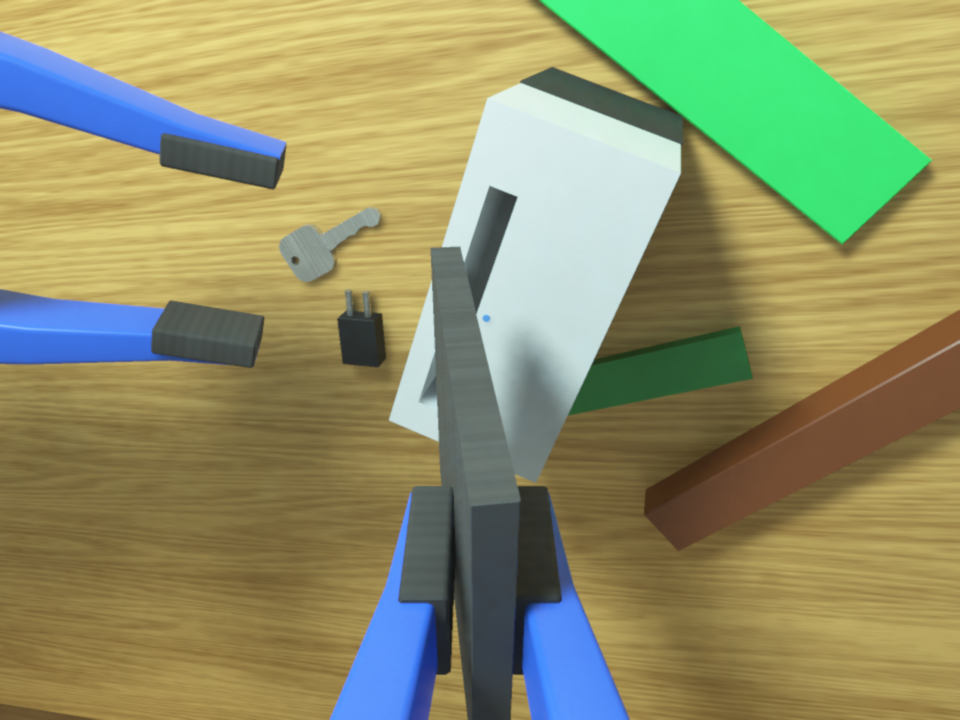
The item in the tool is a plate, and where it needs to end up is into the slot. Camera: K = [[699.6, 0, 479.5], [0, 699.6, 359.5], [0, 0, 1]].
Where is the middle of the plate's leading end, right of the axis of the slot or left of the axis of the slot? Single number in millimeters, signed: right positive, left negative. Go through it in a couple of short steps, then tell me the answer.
Leading end at (449, 370), slot at (463, 308)
Gap along the axis ≈ 20.4 mm
Pushed straight in, it lands at (470, 336)
Its miss has a component of 7.0 px right
Scale that way ≈ 3.67 px/mm
Offset = 7.0 / 3.67 = 1.9 mm
Answer: 1.9

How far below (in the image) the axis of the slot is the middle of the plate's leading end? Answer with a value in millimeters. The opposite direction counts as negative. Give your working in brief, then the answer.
Leading end at (449, 370), slot at (463, 308)
Gap along the axis ≈ 20.4 mm
Pushed straight in, it lands at (470, 336)
Its miss has a component of 27.1 px down in the image
Scale that way ≈ 3.48 px/mm
Offset = 27.1 / 3.48 = 7.8 mm
Answer: 7.8

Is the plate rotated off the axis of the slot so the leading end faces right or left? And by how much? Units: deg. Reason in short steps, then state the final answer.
Leading end at (449, 370)
50 mm back along its center line: (472, 525)
If it were straight, that would be at (369, 494)
The difference has a component of 96.6 px right
At about 5.33 px/mm, that's 96.6 / 5.33 = 18.1 mm
Its rear end leans asin(18.1 / 50) = 21° that way, so its leading end points left
Answer: Left, 21°

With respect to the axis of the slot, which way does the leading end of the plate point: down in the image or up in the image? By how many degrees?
Up, 7°

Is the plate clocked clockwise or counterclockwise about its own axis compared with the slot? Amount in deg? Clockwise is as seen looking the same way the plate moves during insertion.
Counterclockwise, 18°

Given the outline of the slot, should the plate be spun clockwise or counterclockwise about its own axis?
Clockwise

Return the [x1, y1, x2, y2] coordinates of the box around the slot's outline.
[418, 185, 518, 412]

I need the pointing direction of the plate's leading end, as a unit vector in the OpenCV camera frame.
[-0.12, -0.55, 0.82]

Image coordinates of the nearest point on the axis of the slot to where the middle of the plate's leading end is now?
(440, 340)

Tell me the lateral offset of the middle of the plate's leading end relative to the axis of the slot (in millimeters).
8.0 mm
